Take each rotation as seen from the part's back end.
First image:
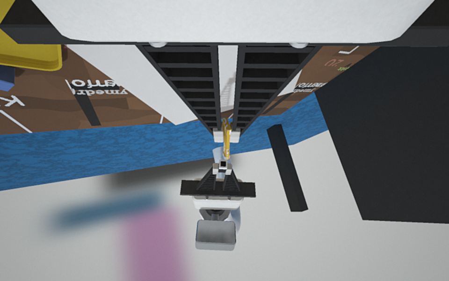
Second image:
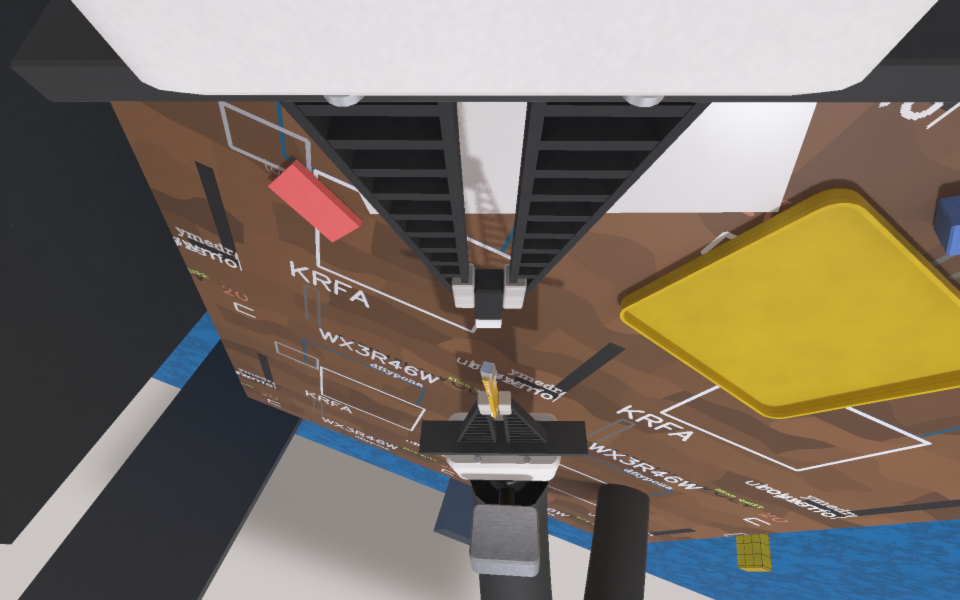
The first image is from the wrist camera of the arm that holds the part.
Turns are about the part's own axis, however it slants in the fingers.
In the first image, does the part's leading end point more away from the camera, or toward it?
Away
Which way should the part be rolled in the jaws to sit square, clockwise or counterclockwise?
Clockwise
